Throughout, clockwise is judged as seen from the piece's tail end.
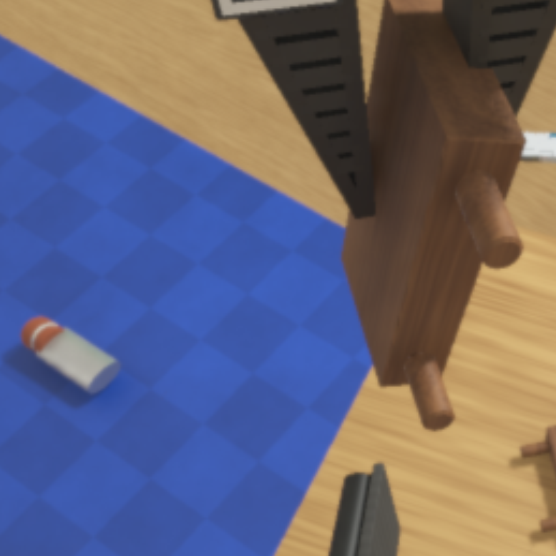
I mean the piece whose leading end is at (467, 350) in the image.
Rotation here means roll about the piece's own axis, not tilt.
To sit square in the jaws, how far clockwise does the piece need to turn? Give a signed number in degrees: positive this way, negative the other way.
15
